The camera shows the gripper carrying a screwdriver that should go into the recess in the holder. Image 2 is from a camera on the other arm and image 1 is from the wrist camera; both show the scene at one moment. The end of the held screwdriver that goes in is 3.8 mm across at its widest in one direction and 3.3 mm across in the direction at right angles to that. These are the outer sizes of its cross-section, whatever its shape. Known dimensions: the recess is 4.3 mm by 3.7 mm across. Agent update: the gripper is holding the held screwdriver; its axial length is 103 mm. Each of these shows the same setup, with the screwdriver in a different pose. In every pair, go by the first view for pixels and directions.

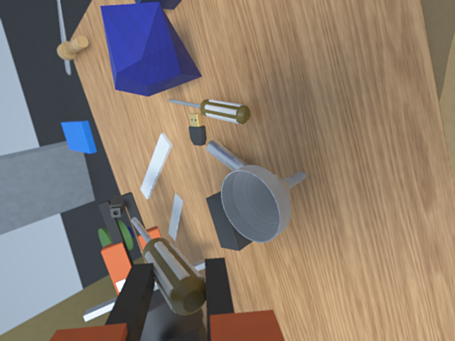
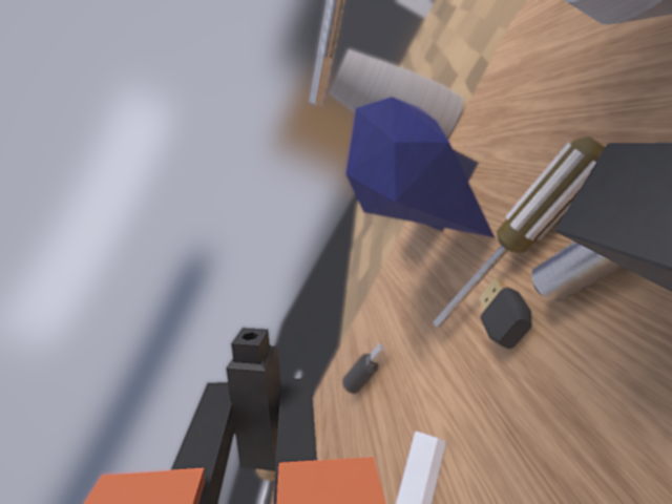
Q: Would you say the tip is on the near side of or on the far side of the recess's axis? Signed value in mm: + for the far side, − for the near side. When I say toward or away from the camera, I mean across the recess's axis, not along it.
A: -15.5
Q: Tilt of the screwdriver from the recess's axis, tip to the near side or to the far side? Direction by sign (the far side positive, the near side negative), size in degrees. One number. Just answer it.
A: 4
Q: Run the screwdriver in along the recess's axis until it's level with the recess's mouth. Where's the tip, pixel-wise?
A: (136, 198)
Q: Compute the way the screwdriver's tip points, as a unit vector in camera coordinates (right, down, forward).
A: [-0.49, -0.13, 0.86]

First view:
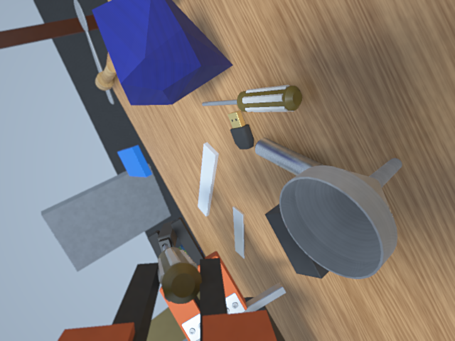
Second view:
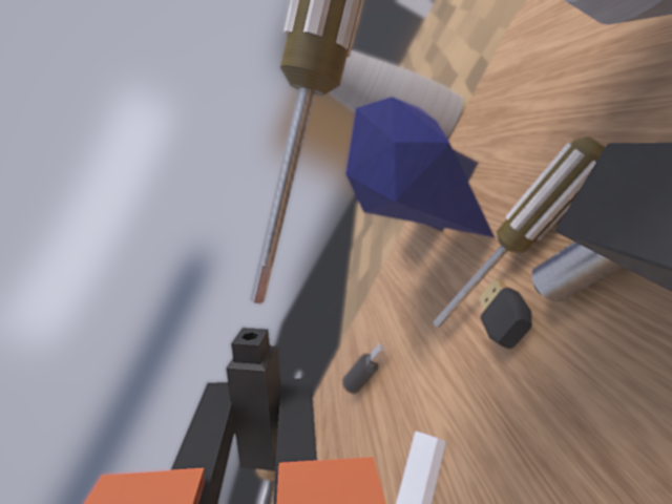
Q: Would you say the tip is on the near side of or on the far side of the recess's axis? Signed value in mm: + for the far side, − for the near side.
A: -2.8
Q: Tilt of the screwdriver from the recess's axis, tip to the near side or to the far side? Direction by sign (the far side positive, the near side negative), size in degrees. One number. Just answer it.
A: 18
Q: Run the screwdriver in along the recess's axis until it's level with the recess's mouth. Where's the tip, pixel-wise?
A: (166, 242)
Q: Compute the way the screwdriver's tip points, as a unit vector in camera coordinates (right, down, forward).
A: [-0.27, 0.13, 0.95]
